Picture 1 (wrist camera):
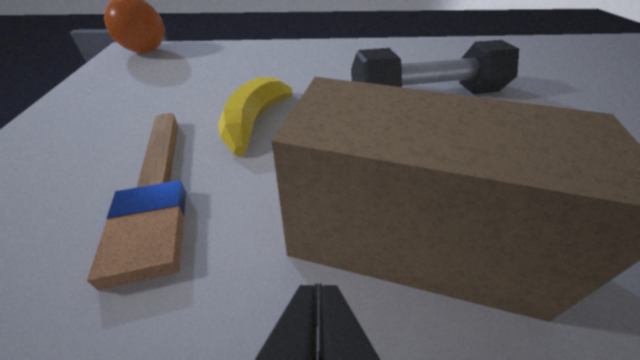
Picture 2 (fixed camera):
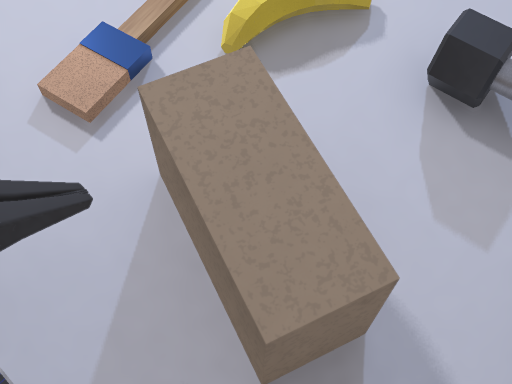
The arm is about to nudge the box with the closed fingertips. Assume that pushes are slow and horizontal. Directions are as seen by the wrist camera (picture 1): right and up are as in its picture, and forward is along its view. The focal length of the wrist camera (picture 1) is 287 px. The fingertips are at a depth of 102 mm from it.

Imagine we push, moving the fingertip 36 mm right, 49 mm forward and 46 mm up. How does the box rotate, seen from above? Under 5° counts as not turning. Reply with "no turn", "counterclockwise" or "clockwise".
clockwise

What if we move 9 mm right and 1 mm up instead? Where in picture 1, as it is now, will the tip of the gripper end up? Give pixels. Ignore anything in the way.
(343, 289)

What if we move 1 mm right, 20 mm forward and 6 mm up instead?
(321, 261)

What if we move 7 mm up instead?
(318, 271)

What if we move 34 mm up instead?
(318, 197)

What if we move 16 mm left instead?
(273, 292)

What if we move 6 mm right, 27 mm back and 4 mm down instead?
(339, 348)

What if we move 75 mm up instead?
(318, 83)

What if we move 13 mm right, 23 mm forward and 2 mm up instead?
(349, 268)
